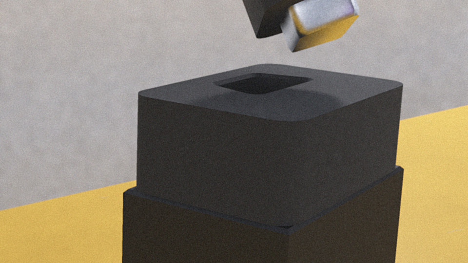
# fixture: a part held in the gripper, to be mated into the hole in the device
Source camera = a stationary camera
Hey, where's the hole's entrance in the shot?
(260, 82)
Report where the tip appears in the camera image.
(323, 36)
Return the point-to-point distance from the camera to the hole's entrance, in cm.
24.0 cm
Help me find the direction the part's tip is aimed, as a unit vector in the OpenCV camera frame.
[0.34, 0.94, -0.08]
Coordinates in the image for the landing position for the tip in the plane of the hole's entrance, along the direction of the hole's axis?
(319, 91)
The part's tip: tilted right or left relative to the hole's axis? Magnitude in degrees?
right, 24°
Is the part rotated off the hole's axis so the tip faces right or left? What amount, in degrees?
right, 24°
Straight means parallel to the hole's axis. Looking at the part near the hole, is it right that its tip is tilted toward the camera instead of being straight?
Yes
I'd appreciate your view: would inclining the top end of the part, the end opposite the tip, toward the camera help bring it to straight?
Yes
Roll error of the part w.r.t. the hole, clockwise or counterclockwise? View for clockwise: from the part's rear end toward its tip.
counterclockwise
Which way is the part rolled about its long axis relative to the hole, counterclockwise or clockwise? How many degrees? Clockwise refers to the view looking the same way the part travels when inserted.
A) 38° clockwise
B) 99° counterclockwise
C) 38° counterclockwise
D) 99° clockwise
C
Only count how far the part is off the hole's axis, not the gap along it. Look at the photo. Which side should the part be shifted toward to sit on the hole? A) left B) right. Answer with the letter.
A
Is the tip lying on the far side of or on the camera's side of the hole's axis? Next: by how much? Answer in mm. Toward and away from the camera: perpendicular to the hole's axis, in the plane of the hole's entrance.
camera's side, 9 mm
